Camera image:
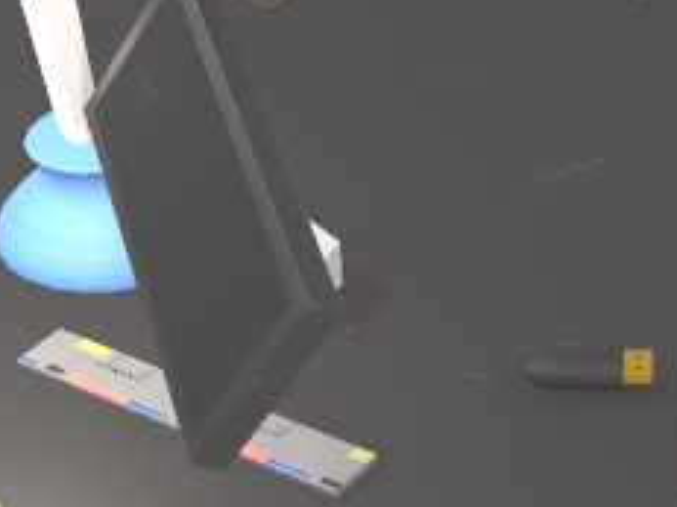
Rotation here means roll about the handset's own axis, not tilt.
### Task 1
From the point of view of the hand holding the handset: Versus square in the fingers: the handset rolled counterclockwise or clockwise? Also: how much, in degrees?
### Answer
Clockwise, 11°
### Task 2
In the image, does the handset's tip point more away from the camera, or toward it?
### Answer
Toward
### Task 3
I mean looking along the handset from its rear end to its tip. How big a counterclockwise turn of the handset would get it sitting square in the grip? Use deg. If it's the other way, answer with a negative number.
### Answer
+11
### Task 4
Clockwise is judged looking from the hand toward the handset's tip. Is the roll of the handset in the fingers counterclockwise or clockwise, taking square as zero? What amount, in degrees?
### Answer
Clockwise, 11°
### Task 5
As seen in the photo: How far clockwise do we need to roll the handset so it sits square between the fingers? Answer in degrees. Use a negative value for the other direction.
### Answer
+11
